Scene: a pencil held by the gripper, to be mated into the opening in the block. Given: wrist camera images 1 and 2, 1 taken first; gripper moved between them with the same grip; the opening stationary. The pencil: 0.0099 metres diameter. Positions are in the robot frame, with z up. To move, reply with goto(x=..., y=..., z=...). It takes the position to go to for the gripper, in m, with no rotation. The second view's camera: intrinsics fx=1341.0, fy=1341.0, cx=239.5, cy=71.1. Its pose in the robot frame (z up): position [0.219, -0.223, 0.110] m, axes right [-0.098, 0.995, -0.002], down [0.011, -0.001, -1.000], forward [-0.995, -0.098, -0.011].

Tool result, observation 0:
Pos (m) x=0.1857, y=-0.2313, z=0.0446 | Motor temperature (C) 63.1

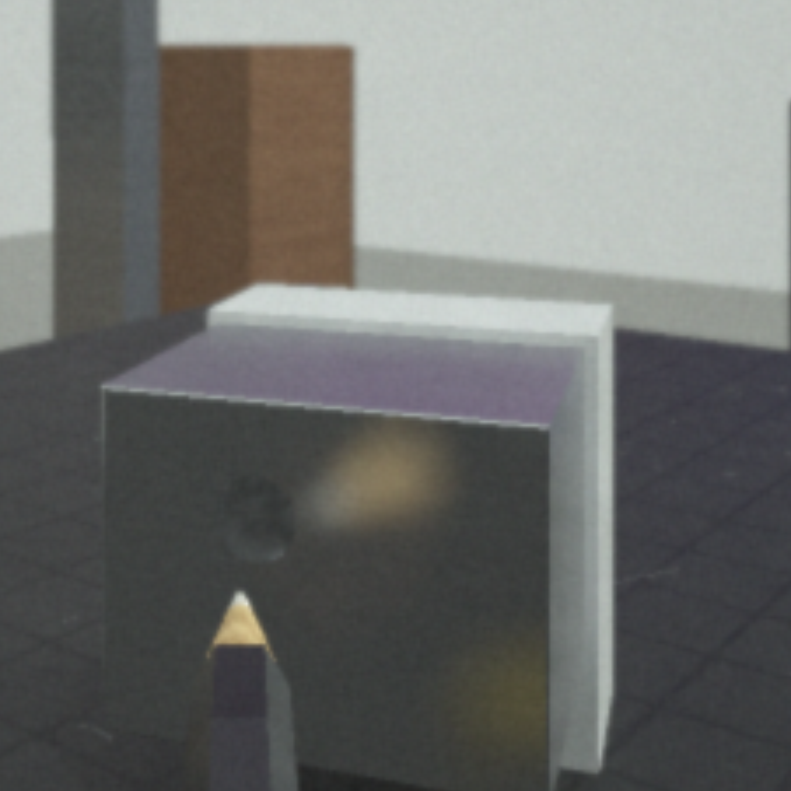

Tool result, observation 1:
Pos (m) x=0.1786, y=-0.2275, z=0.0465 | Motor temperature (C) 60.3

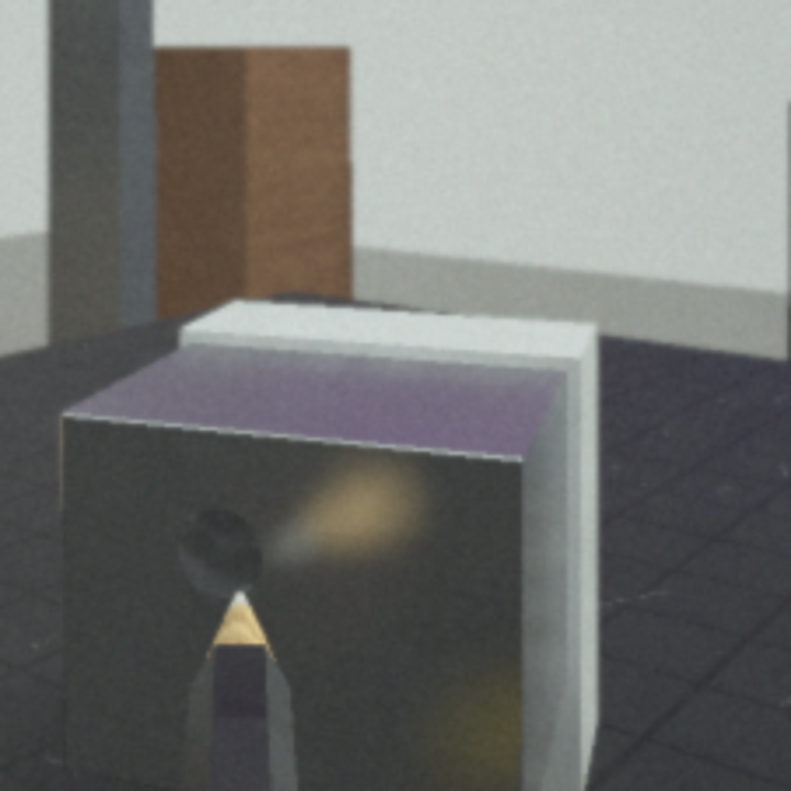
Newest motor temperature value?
60.3 C
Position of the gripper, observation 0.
x=0.1857, y=-0.2313, z=0.0446
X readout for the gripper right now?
0.1786
